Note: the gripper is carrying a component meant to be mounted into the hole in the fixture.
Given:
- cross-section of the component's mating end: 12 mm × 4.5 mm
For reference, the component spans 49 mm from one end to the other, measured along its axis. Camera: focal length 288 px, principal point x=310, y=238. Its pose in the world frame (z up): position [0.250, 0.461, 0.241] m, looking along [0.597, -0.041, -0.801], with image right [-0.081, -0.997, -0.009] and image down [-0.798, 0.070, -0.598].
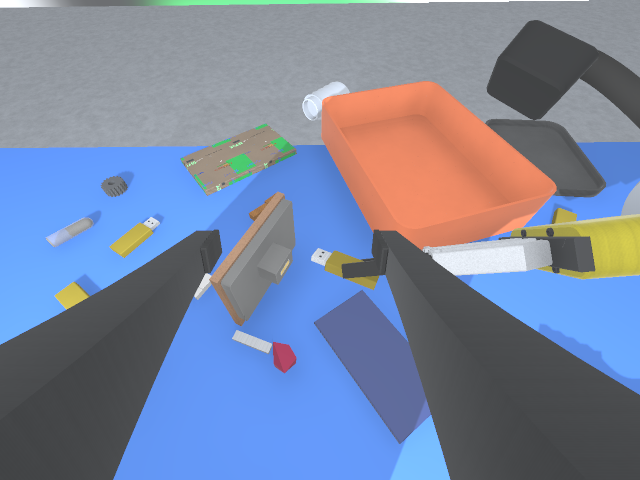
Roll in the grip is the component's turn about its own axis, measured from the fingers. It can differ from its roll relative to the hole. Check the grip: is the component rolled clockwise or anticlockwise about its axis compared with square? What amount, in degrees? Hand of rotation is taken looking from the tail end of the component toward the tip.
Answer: Can't tell exactly from this view: somewhere between 21 deg anticlockwise and 50 deg anticlockwise. I'd look again from closer, or from another side.
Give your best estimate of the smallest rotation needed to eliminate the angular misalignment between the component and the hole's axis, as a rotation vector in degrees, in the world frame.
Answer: [0, 0, 0]
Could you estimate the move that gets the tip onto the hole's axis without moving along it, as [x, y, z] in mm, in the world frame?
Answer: [-12.4, 7.3, -10.5]
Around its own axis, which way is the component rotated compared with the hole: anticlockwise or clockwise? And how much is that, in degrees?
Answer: Can't tell exactly from this view: probably between 44 deg clockwise and 15 deg clockwise. A closer look or another angle would help.
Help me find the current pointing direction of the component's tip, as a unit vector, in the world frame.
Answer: [0.51, 0.86, -0.01]
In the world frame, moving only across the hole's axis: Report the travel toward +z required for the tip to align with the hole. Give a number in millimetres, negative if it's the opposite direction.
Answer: -10
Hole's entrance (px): x=285, y=267
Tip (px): x=314, y=254
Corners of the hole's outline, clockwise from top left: x=288, y=259, x=289, y=262, x=281, y=275, x=280, y=272
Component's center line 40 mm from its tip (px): x=365, y=274
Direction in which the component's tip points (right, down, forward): [-0.90, -0.34, 0.27]
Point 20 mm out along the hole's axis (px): x=308, y=277
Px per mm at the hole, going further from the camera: 0.4
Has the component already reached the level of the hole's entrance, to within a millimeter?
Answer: No
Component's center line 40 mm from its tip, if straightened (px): x=365, y=274
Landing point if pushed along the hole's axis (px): x=293, y=245
